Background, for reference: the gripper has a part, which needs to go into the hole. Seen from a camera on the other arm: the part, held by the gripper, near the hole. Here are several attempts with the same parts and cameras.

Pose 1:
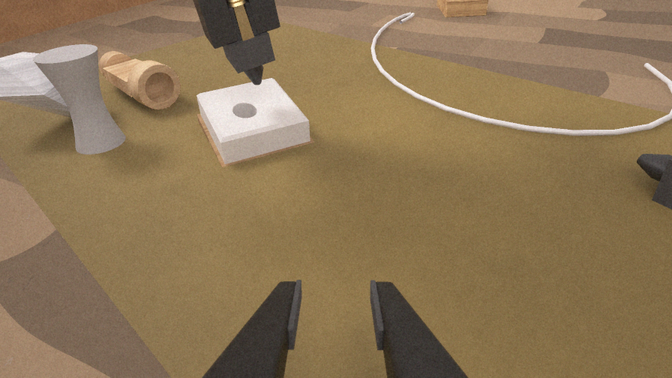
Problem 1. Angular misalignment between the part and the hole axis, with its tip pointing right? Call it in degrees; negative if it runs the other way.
8

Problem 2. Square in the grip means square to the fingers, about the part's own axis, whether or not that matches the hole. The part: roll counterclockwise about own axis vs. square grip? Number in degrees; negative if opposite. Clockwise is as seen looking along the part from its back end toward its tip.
0

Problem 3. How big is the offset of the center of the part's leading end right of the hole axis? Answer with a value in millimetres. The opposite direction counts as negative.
8.9

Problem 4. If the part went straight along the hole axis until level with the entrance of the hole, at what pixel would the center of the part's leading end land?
[260, 104]

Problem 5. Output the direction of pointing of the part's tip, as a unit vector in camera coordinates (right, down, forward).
[0.13, 0.72, 0.68]

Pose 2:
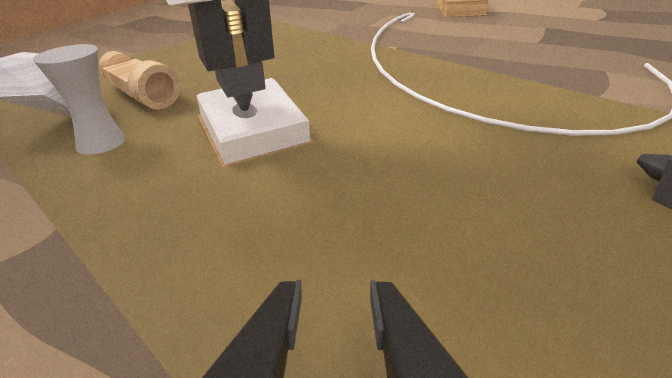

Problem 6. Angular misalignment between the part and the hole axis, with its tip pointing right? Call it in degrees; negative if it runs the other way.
0

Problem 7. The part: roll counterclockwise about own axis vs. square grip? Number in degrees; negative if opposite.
0

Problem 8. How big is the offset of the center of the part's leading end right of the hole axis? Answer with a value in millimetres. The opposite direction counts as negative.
0.0

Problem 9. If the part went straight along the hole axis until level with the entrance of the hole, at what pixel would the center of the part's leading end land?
[244, 110]

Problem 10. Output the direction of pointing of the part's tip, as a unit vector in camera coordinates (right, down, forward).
[0.01, 0.77, 0.64]

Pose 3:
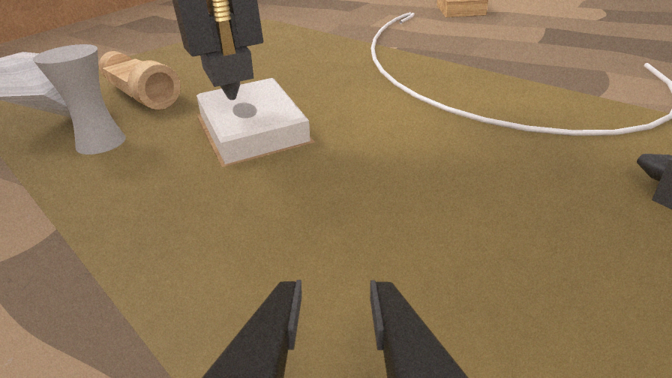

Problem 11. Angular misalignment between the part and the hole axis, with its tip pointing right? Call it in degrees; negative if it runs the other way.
-1

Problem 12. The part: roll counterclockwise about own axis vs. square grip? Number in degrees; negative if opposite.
0

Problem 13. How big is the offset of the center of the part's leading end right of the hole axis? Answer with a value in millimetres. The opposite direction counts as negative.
-5.9

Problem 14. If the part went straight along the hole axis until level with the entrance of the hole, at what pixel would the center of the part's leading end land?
[234, 112]

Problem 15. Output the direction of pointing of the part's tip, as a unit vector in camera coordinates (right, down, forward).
[-0.02, 0.74, 0.67]

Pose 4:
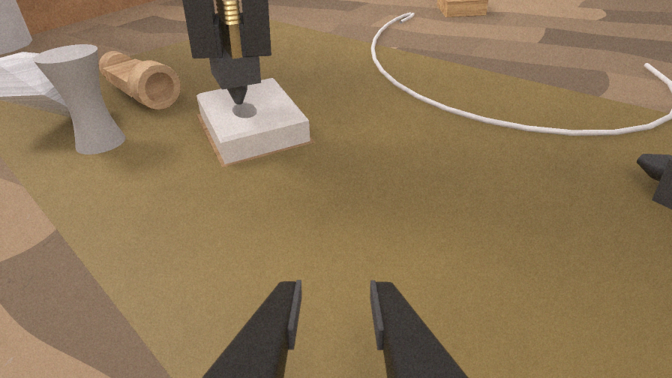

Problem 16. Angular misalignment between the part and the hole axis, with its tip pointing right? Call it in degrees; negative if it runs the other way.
-2

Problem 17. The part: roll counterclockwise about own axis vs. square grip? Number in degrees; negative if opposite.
16

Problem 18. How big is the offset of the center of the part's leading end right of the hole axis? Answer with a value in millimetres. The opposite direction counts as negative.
-2.6

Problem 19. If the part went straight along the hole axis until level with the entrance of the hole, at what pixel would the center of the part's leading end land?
[240, 111]

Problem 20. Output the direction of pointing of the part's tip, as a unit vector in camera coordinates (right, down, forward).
[-0.03, 0.78, 0.62]

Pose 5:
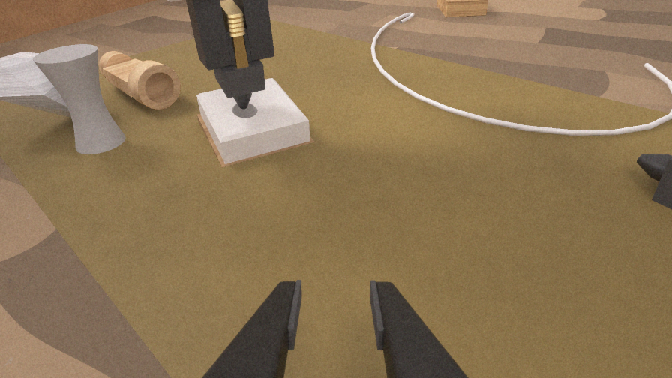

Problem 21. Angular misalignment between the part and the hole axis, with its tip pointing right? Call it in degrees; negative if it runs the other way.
-1

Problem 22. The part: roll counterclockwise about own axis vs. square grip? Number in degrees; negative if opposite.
0

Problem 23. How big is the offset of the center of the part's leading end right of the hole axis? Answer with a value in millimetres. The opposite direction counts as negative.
-0.6

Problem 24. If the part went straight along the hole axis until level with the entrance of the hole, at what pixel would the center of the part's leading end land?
[243, 108]

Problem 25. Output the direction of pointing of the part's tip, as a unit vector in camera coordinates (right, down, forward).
[-0.03, 0.72, 0.70]

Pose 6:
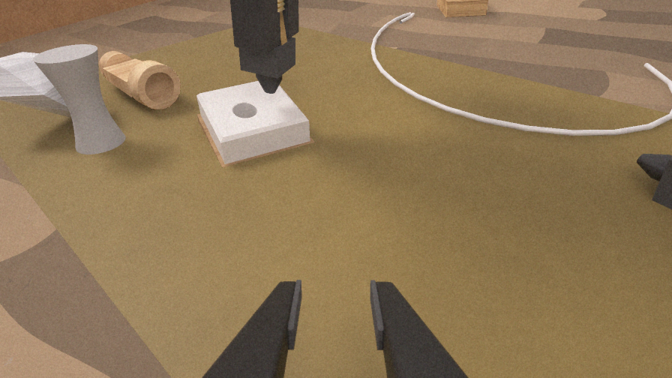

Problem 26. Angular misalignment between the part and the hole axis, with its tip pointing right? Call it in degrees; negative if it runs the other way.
-3

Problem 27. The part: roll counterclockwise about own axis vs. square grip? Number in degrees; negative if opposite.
0

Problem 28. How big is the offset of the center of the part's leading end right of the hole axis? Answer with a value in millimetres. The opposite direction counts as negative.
15.1

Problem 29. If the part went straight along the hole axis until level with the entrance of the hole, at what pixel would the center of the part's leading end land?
[271, 105]

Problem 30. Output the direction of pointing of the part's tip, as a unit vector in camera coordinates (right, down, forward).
[-0.05, 0.79, 0.61]

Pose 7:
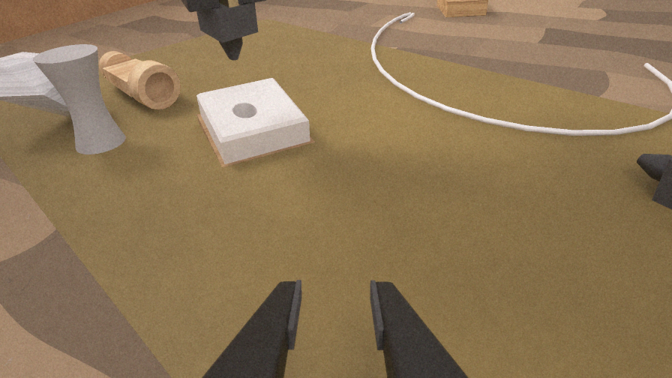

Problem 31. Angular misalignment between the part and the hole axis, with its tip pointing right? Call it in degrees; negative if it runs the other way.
0

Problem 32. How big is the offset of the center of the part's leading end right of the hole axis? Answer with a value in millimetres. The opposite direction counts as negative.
-1.6

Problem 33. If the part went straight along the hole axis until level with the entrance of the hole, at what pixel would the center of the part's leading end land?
[241, 106]

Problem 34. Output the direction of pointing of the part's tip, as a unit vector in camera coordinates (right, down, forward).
[0.01, 0.77, 0.64]
